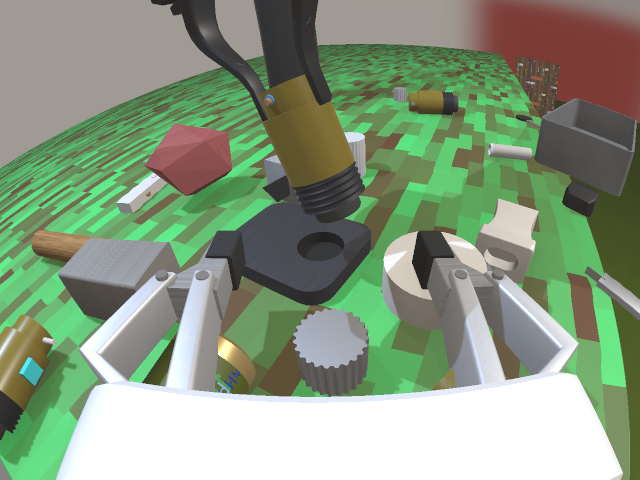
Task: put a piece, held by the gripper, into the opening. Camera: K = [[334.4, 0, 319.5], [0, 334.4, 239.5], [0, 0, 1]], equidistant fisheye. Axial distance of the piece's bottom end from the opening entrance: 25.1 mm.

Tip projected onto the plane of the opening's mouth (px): (341, 253)
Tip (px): (339, 211)
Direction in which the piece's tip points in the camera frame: [0.38, 0.84, 0.39]

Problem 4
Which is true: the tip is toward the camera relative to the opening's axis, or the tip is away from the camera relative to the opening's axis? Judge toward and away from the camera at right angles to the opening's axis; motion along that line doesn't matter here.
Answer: Toward

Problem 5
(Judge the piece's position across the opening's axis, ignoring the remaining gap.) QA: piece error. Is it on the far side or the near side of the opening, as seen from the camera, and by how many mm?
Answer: Near side, 8.1 mm
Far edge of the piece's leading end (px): (339, 203)
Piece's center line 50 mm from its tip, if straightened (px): (332, 104)

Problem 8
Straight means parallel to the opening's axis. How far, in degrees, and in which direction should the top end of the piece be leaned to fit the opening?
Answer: 18° to the right

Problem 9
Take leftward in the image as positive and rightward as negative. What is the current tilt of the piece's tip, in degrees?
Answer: -18°
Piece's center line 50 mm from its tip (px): (295, 109)
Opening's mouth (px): (320, 245)

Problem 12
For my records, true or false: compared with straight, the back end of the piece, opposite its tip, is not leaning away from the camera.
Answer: False

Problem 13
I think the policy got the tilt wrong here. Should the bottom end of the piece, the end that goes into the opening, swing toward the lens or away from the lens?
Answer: away
